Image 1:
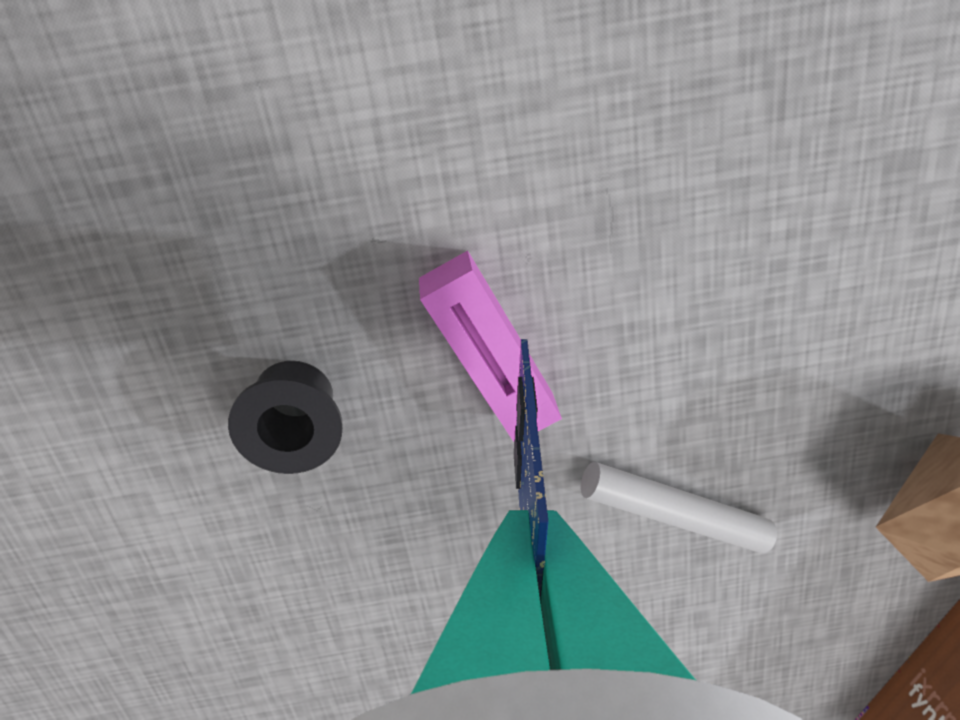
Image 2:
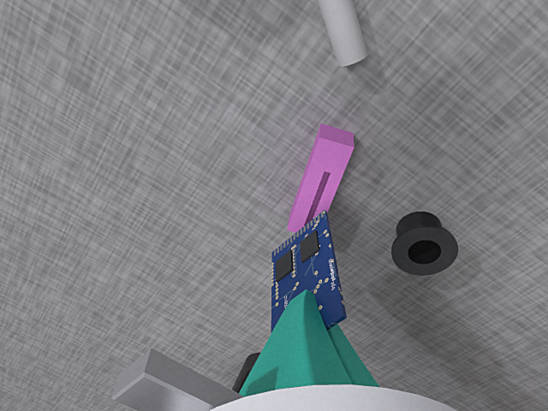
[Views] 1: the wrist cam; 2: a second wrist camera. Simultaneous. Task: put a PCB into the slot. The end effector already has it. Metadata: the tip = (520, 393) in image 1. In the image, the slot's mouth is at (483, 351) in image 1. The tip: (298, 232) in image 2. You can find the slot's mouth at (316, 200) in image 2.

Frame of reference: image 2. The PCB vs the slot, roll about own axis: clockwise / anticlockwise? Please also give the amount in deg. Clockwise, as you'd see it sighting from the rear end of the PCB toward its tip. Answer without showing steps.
29° clockwise
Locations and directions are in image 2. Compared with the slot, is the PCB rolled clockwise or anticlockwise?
clockwise
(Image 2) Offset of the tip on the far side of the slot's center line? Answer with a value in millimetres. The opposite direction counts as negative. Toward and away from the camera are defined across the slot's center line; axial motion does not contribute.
-1.6
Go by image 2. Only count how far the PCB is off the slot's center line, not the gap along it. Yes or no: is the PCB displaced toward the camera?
Yes
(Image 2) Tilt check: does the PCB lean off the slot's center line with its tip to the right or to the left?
left
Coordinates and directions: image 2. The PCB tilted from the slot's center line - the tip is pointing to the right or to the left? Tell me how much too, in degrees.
8° left
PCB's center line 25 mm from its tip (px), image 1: (527, 463)
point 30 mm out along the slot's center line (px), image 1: (496, 409)
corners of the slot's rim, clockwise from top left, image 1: (449, 307), (459, 302), (515, 392), (506, 396)
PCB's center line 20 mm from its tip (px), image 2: (300, 264)
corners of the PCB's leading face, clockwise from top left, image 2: (271, 251), (324, 209), (327, 211), (274, 253)
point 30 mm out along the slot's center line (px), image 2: (313, 239)
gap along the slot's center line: 28.4 mm
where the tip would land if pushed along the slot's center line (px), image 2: (303, 196)
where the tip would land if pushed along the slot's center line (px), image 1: (505, 340)
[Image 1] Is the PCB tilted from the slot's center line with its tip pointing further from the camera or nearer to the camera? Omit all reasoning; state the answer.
nearer
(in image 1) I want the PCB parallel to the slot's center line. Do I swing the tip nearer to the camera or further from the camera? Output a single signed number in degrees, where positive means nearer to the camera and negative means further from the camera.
-4
